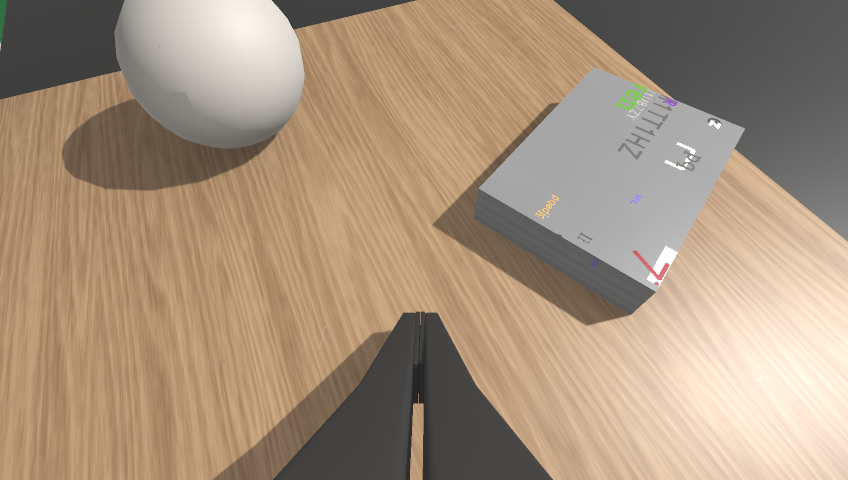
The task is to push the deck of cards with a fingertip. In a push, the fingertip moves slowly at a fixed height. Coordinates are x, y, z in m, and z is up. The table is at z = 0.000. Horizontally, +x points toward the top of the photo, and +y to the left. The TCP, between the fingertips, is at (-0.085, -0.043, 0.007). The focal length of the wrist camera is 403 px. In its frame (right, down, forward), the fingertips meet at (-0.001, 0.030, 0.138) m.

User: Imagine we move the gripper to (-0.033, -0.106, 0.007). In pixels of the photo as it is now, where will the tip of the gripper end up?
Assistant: (573, 207)

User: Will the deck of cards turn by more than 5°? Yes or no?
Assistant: No
